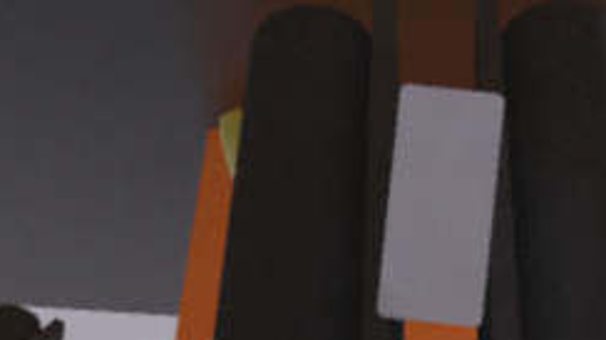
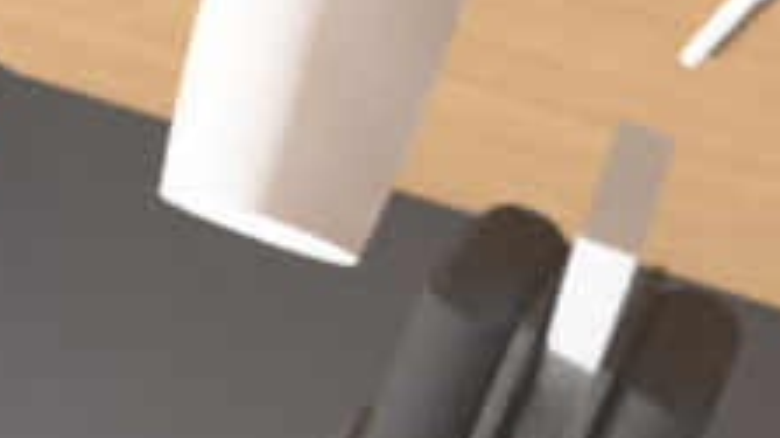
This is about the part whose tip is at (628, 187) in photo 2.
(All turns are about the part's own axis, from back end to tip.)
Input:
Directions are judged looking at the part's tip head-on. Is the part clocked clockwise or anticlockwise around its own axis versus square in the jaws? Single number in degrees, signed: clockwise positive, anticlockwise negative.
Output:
-7
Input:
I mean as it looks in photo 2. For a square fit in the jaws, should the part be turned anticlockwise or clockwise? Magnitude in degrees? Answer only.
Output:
clockwise, 7 deg
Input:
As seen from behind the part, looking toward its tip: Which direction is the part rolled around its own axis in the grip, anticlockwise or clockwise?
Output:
clockwise
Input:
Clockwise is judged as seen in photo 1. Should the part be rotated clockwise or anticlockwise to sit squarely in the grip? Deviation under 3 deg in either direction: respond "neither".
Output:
anticlockwise
